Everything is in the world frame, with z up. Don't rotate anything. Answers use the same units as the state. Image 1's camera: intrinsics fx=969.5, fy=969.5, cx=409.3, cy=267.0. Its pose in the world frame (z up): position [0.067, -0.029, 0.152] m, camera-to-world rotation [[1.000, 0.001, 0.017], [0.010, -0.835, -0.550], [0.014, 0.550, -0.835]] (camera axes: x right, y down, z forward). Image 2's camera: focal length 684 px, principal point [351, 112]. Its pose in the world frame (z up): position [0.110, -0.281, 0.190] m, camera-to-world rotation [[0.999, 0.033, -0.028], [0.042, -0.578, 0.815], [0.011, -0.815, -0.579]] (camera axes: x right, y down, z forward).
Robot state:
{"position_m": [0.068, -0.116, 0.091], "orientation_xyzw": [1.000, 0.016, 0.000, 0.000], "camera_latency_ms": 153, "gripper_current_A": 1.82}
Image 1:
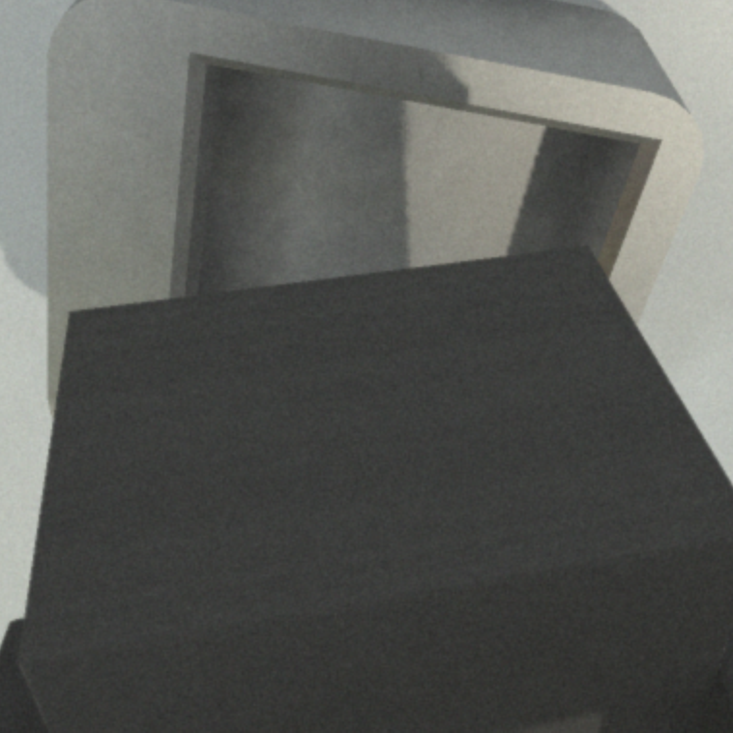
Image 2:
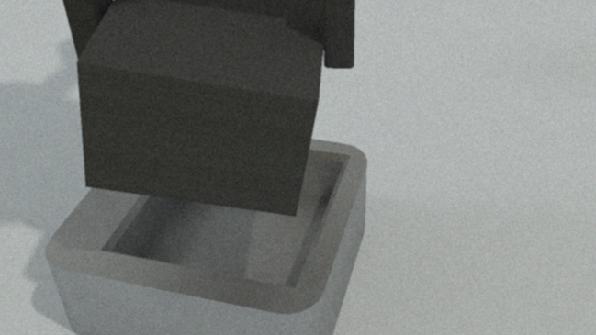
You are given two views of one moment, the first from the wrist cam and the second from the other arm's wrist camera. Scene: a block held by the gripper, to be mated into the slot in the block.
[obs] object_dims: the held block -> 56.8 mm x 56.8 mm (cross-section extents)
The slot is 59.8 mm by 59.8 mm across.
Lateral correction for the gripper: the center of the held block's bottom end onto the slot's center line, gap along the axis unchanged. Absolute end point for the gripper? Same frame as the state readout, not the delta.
[0.072, -0.112, 0.091]
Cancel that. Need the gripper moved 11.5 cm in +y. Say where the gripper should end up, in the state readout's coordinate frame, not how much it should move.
[0.068, -0.001, 0.091]
